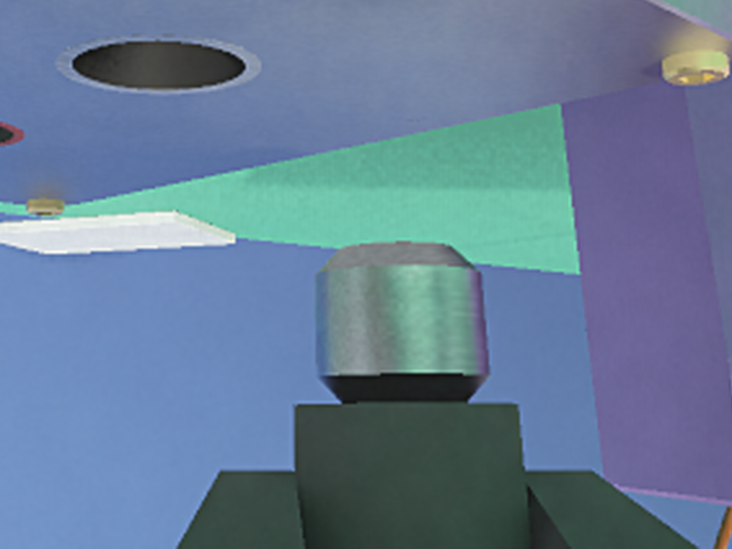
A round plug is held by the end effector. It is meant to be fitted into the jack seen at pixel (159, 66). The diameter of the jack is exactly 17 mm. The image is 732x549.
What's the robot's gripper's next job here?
Move the round plug 0.023 m left and 0.008 m towards the camera. Then push it straight in.
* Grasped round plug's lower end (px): [395, 249]
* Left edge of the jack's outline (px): [73, 67]
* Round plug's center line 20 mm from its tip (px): [408, 476]
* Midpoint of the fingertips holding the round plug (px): [404, 496]
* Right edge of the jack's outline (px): [245, 65]
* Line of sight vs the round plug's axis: 82.4°
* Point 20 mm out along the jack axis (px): [153, 279]
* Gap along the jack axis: 0.016 m
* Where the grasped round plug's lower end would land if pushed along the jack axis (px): [386, 86]
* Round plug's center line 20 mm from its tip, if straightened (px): [407, 475]
